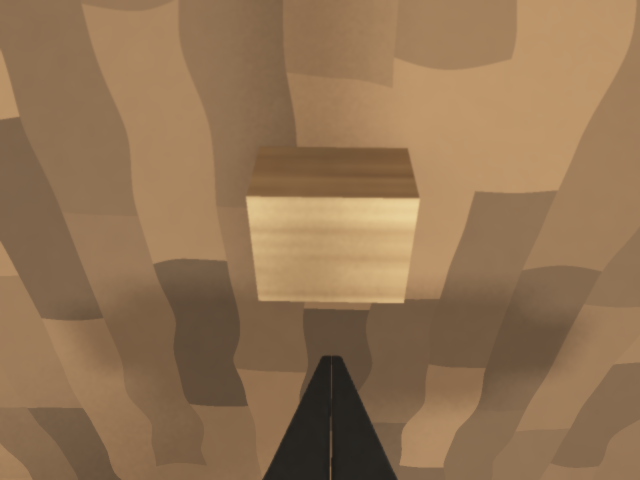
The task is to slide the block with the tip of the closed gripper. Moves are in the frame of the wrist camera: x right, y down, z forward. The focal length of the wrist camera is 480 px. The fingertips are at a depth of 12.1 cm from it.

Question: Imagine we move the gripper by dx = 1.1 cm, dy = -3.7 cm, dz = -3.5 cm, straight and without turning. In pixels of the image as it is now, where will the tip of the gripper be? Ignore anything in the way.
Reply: (394, 205)

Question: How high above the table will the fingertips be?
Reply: 1.5 cm

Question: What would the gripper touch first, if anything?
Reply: The block
